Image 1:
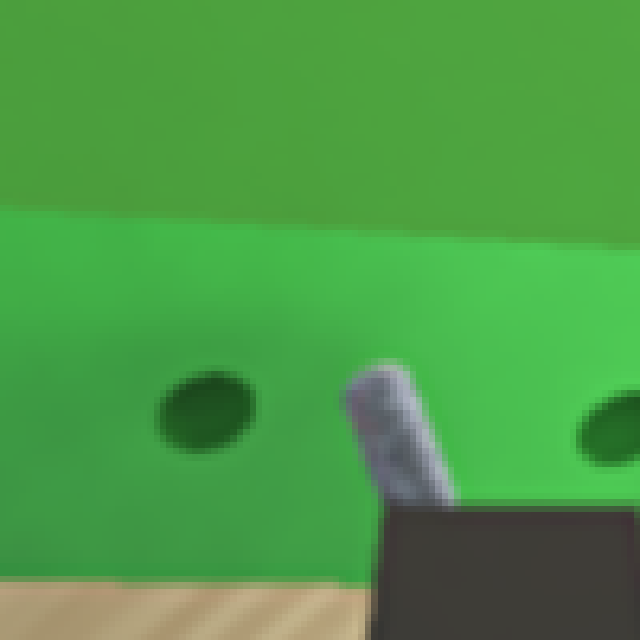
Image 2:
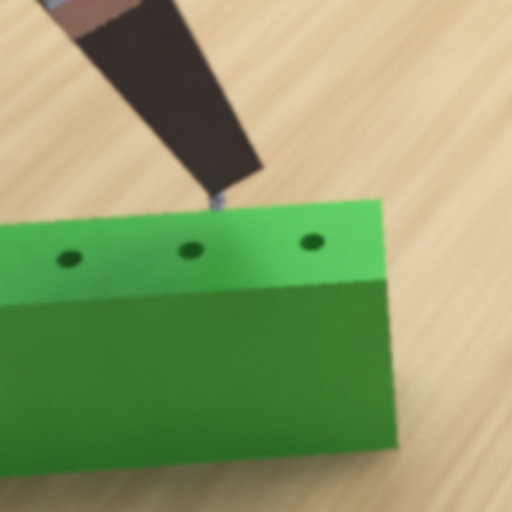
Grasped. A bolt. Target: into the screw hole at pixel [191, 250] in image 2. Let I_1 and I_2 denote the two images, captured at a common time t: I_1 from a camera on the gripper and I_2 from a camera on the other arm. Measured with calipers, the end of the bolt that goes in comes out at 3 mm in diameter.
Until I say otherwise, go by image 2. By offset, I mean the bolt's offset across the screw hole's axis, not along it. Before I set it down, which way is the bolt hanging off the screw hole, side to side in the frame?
Right
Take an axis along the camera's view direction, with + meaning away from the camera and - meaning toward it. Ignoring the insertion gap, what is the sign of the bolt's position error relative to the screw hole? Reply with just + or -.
+
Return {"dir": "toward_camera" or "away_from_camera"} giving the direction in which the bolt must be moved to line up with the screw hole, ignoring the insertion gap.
{"dir": "toward_camera"}
